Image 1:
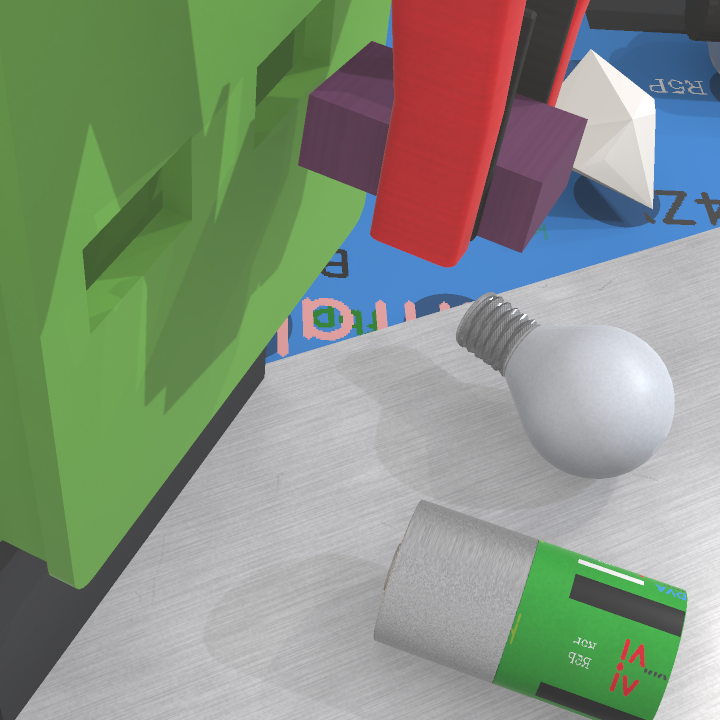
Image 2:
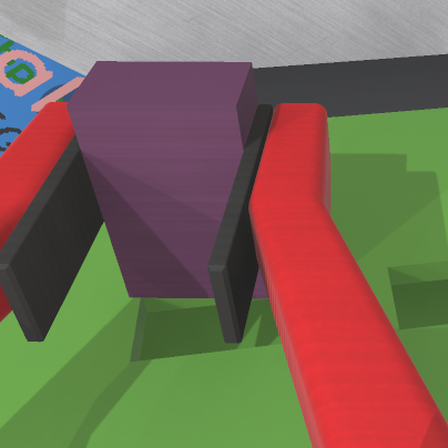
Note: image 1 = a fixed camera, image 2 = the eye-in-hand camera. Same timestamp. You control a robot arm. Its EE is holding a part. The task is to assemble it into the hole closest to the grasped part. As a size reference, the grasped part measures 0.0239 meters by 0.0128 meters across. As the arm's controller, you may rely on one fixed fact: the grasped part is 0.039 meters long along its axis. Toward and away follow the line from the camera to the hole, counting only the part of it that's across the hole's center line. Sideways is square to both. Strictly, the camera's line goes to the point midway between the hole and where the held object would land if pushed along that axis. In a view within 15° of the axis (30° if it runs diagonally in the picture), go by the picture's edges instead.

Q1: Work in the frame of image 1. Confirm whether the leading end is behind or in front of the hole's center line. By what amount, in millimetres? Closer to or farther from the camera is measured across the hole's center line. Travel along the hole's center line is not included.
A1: behind, 2.7 mm

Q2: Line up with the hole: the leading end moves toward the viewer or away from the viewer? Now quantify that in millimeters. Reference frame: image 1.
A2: toward, 2.7 mm

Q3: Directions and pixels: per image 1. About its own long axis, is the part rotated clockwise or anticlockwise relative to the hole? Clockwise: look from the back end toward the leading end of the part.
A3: clockwise

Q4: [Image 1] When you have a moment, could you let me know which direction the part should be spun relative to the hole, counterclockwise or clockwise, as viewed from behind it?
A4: Counterclockwise

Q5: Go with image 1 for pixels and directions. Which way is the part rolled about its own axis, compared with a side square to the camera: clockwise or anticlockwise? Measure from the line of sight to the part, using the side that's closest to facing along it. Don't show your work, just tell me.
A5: anticlockwise

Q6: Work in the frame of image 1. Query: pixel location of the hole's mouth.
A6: [295, 66]

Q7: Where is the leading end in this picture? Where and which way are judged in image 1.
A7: [335, 101]

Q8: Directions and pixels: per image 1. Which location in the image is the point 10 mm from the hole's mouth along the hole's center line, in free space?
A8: [350, 86]

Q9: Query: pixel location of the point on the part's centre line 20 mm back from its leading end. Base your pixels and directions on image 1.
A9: [446, 143]

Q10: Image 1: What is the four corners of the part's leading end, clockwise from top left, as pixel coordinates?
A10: [309, 94], [371, 40], [359, 107], [297, 165]

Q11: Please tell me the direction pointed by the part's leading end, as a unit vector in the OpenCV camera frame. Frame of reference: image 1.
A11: [-0.90, -0.38, 0.22]

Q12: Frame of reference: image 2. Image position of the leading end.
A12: [206, 272]

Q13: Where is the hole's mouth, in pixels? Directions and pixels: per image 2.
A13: [213, 317]

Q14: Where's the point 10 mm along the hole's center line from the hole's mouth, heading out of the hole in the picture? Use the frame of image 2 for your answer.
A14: [204, 278]

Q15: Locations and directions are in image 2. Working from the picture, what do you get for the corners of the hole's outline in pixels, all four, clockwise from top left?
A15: [141, 294], [287, 278], [290, 342], [129, 362]

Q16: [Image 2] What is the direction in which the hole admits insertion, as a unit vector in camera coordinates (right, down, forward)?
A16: [0.00, 0.79, 0.62]

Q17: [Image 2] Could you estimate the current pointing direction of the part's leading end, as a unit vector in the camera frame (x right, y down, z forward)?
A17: [0.00, 0.79, 0.62]

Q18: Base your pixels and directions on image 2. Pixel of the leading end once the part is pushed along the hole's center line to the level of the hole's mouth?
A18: [213, 301]

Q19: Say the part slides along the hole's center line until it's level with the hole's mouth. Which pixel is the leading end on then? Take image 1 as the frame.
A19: [294, 86]

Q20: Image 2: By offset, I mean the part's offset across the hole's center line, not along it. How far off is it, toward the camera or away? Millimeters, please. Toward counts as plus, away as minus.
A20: -4.0 mm

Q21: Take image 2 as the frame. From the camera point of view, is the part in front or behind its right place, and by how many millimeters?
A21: Behind, 4.0 mm

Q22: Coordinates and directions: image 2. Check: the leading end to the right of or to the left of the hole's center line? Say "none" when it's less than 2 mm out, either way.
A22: none

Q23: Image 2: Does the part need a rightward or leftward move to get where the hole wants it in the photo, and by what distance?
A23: Leftward, 0.7 mm
